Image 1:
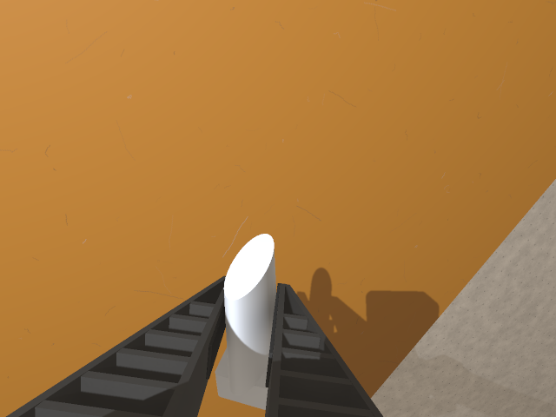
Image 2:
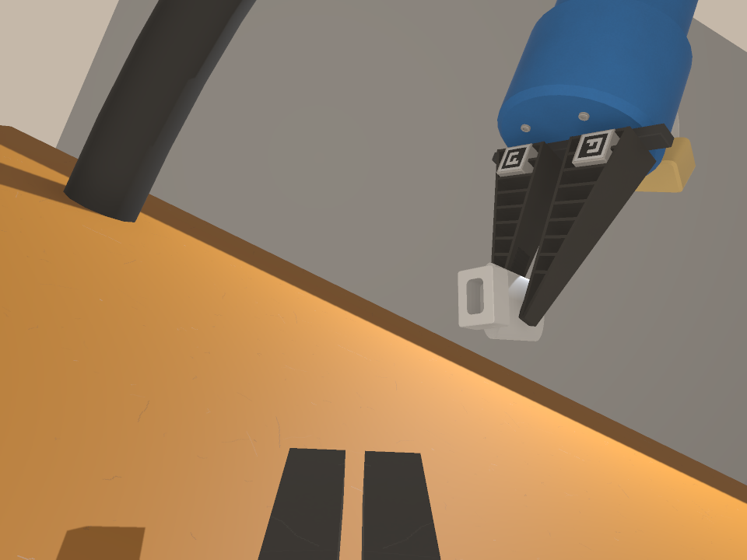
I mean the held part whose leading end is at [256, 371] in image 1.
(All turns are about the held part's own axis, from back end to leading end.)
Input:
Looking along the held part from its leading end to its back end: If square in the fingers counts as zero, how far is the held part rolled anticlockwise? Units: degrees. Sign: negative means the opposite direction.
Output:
12
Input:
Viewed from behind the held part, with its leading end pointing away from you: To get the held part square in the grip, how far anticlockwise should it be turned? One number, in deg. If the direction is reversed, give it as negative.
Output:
12
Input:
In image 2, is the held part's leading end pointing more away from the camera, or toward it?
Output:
toward
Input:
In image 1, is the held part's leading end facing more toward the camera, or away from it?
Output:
away
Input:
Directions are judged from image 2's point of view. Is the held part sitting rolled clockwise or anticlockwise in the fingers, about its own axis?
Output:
anticlockwise
